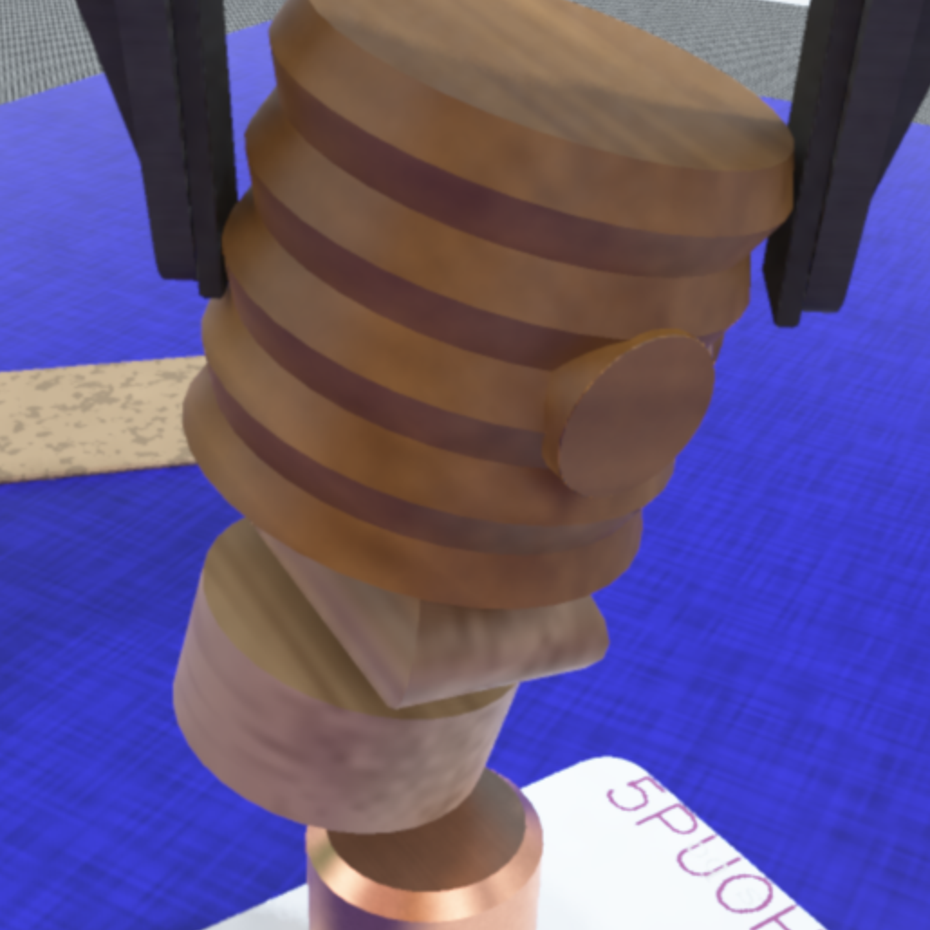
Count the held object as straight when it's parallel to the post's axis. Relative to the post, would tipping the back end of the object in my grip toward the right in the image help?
No
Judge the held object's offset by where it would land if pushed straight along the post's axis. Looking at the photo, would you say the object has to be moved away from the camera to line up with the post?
No
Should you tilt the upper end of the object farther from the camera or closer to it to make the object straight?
farther
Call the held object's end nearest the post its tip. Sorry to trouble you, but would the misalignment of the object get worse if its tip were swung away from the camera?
Yes
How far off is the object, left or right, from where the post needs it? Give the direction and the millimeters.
9.3 mm left
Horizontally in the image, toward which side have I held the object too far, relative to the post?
The left.
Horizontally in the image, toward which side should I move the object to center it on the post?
The right.
